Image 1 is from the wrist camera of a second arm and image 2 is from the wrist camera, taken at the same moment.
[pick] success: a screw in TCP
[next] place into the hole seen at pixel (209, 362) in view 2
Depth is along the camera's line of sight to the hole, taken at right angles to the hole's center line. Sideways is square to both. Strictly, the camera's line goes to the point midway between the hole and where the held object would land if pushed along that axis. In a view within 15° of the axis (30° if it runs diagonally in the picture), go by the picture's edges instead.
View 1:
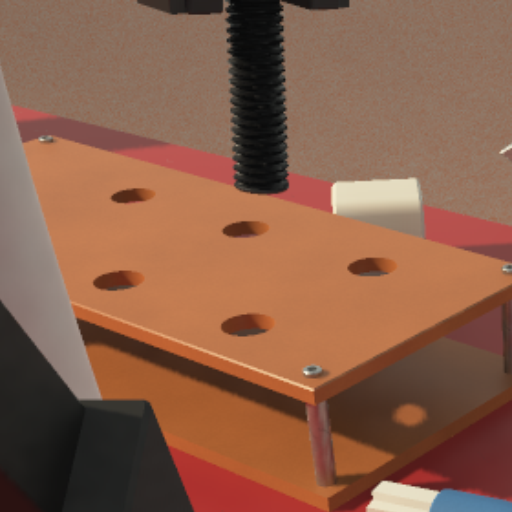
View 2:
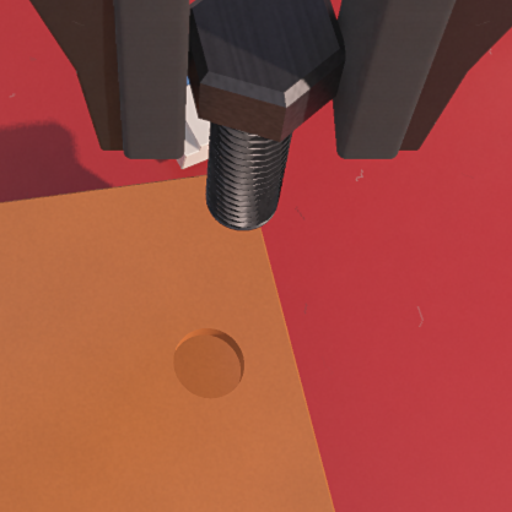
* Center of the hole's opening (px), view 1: x=248, y=324
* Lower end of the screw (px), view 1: x=261, y=187
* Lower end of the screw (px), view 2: x=241, y=198
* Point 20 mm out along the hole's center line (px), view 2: x=227, y=326
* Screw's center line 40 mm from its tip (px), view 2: x=259, y=68
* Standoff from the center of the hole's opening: 36.6 mm
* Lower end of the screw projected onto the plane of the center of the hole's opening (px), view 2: x=207, y=281
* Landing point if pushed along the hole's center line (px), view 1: x=284, y=345

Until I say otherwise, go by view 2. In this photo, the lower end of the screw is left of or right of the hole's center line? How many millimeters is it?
Left, 6.4 mm

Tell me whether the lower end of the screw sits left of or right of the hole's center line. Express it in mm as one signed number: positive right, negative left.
-6.4

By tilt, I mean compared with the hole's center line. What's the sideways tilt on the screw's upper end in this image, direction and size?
Left, 6°

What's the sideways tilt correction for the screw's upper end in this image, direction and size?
Right, 6°

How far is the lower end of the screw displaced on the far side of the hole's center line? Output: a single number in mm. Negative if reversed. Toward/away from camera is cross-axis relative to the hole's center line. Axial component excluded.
14.2

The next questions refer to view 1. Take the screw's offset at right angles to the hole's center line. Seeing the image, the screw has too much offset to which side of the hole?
The right
